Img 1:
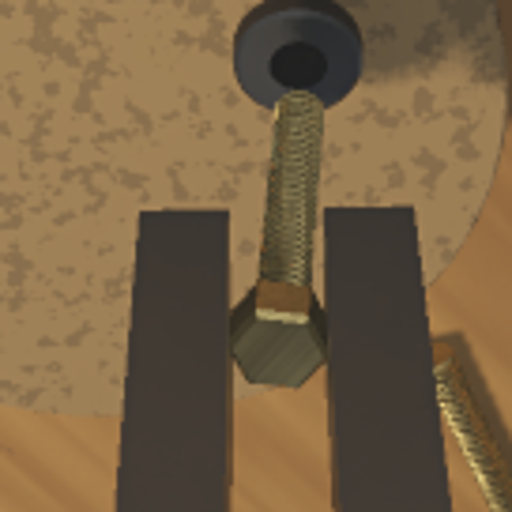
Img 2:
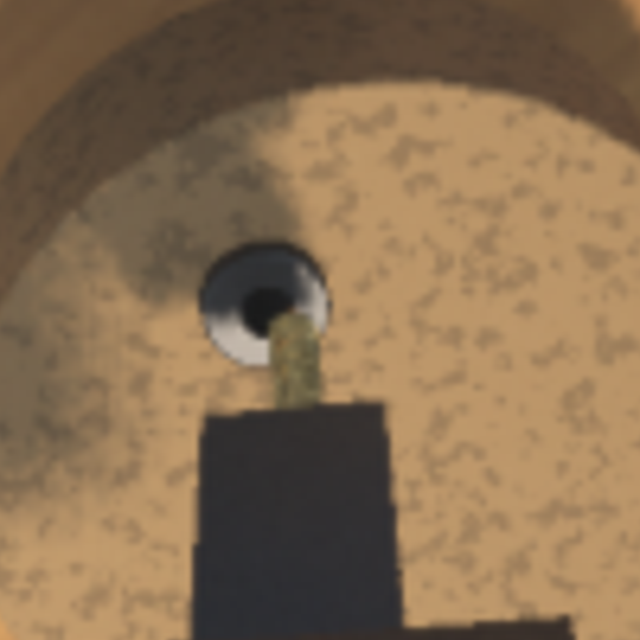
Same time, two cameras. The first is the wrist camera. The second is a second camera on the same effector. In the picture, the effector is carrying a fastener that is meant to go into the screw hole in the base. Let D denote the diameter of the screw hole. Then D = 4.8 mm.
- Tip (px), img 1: (300, 110)
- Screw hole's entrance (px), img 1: (298, 66)
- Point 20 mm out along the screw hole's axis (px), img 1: (304, 221)
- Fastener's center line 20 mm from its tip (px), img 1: (287, 247)
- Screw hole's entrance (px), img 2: (267, 313)
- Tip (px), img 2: (293, 331)
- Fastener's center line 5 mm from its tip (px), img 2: (295, 365)
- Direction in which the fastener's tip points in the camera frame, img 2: [0.04, -0.54, 0.84]
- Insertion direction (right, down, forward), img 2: [-0.06, -0.47, 0.88]
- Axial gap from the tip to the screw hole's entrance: 3.8 mm
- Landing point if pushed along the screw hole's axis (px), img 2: (287, 309)
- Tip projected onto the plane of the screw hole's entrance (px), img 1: (298, 82)

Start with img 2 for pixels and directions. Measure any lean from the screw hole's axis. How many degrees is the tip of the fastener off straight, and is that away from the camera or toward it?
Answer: 3°, toward the camera

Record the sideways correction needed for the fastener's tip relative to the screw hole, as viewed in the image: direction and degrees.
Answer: Left, 7°

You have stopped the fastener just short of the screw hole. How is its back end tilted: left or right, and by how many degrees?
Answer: Left, 7°

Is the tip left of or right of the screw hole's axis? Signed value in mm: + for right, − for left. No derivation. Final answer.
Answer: 1.7
